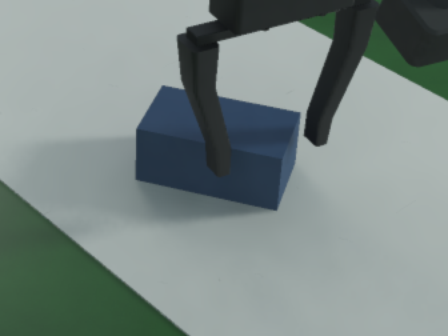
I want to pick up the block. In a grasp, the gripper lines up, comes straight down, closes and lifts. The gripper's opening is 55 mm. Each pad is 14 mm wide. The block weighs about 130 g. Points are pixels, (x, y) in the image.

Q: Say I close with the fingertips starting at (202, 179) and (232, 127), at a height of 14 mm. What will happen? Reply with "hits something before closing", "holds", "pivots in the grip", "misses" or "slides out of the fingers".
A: holds
